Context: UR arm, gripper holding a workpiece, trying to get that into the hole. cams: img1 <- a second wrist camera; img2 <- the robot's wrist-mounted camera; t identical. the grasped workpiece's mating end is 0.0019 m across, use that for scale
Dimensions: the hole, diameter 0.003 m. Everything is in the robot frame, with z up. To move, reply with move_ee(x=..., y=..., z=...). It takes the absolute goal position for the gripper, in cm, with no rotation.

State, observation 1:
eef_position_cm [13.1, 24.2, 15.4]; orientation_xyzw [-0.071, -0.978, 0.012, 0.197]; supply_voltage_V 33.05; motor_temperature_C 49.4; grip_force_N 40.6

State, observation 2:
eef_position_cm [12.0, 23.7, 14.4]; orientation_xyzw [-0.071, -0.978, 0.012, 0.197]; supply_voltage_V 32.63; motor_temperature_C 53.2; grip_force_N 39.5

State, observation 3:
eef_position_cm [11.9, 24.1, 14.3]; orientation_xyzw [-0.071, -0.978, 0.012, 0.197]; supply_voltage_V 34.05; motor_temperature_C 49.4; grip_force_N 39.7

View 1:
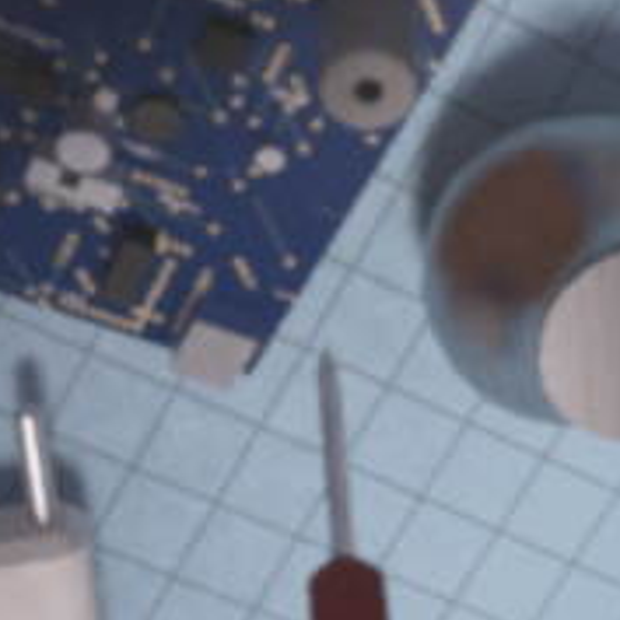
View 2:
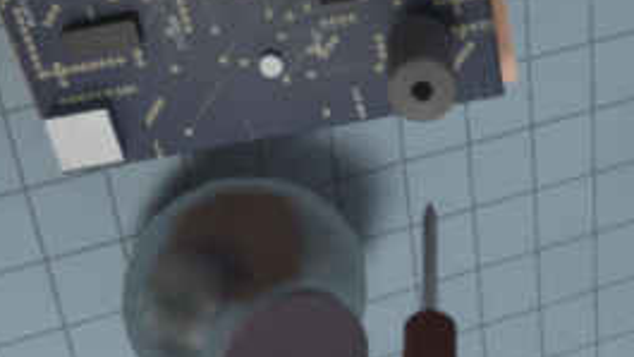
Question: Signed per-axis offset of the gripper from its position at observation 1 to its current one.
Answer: [-1.2, -0.1, -1.1]
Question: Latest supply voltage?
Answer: 34.05 V
